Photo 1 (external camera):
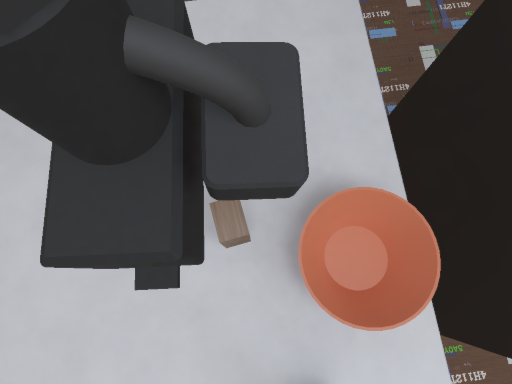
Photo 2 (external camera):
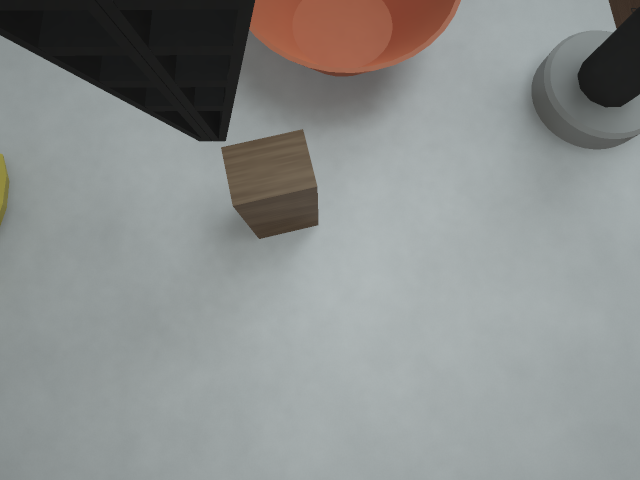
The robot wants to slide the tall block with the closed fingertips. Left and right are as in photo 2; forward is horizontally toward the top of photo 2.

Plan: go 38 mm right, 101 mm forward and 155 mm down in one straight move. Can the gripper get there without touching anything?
No
